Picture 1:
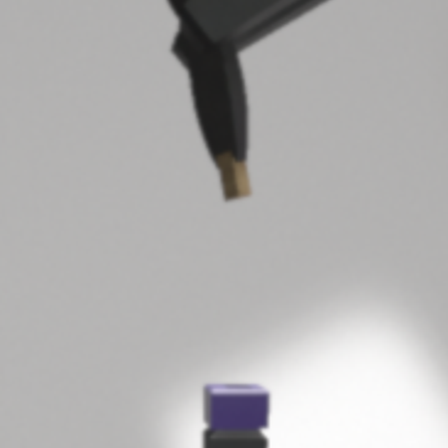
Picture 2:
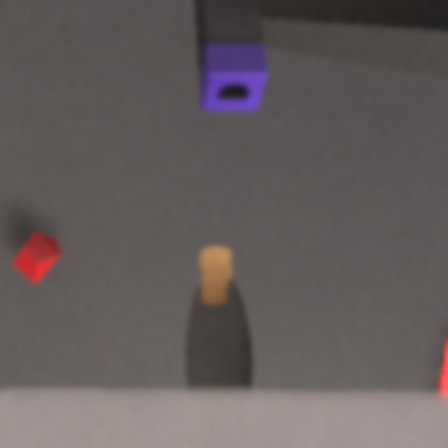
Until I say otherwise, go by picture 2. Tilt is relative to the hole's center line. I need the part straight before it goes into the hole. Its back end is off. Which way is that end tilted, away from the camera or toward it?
Away from the camera.
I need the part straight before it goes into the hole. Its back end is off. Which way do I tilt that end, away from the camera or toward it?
Toward the camera.
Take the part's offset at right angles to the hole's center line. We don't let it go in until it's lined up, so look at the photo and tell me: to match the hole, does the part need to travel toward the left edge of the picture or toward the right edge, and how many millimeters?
Toward the right edge, 4.1 mm
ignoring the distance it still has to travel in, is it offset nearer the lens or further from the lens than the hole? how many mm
nearer the lens, 1.0 mm
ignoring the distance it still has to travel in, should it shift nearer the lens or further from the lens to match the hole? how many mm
further from the lens, 1.0 mm
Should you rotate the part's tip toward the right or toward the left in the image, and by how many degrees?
Toward the left, 2°
